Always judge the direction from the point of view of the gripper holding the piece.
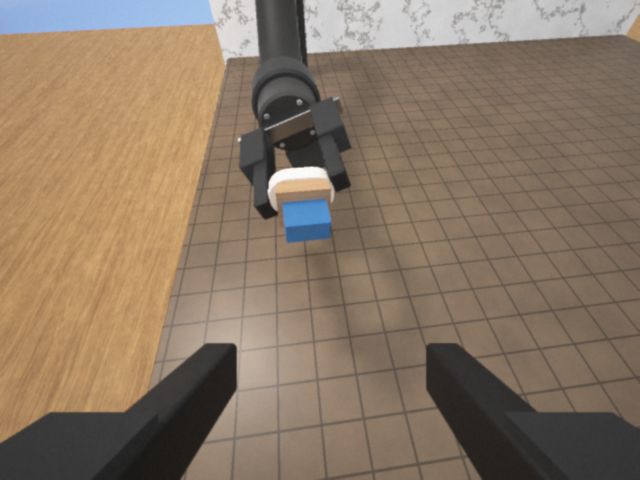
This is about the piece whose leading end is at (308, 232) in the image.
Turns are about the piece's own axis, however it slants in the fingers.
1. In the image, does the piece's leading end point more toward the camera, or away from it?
Toward
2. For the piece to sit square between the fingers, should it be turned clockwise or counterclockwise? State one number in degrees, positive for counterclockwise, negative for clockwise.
-21
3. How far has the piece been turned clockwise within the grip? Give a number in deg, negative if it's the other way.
-21
